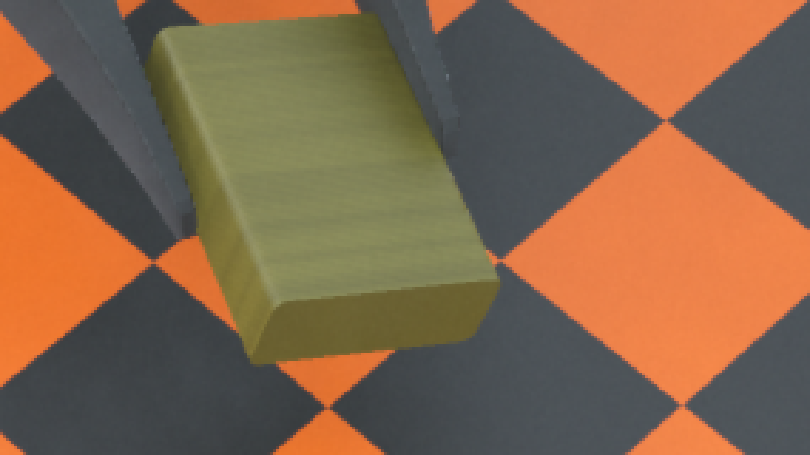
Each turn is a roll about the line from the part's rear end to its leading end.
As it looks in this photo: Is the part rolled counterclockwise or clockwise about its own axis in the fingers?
Clockwise
